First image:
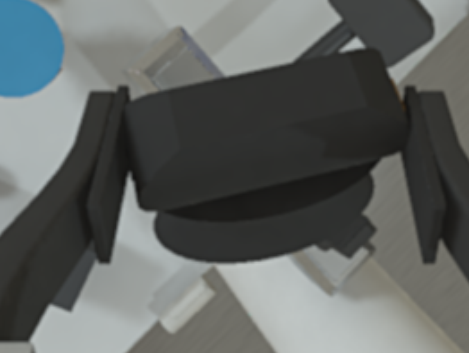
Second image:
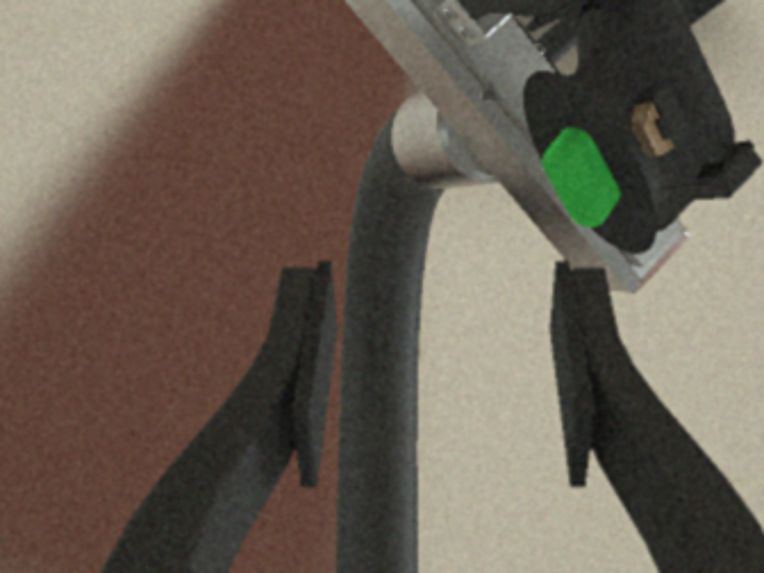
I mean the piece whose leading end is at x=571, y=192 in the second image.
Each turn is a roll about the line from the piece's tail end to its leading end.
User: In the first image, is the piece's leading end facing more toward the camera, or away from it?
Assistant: Away
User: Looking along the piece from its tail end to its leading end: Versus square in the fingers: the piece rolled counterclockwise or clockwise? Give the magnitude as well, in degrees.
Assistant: 14.3 degrees counterclockwise
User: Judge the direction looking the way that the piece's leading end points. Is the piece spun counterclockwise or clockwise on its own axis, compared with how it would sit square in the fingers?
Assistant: Counterclockwise
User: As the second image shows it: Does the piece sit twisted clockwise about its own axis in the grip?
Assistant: Yes
